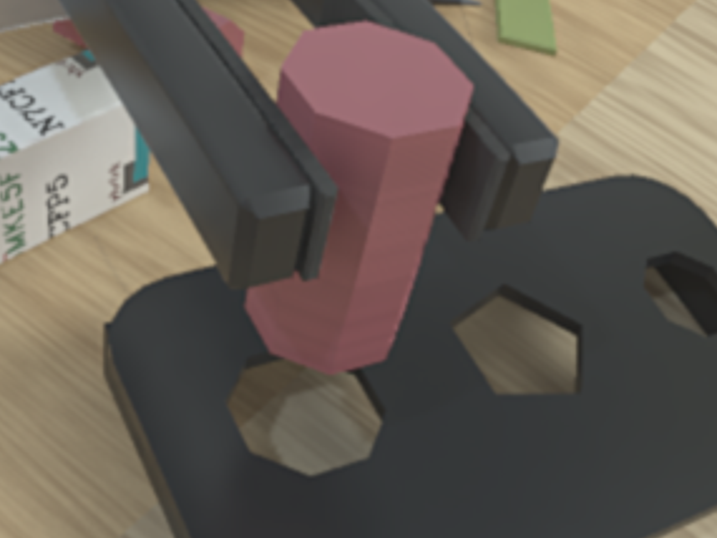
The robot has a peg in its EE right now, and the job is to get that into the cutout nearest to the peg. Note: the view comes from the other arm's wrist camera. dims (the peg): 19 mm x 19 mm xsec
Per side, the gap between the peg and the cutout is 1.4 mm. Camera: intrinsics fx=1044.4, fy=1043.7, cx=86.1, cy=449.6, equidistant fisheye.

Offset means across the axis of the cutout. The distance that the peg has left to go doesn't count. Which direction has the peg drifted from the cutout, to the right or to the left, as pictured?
It has drifted to the left.
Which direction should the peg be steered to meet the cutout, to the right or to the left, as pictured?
It should be steered to the right.
